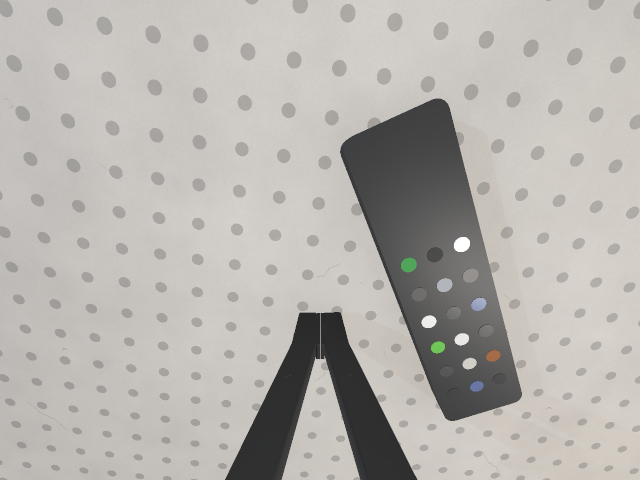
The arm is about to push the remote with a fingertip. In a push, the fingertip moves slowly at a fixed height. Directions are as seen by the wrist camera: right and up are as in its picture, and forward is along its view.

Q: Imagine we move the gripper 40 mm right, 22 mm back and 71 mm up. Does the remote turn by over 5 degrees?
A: Yes

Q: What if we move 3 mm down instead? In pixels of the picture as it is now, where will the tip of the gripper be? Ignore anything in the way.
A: [320, 324]

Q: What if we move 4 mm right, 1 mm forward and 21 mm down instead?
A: [326, 358]
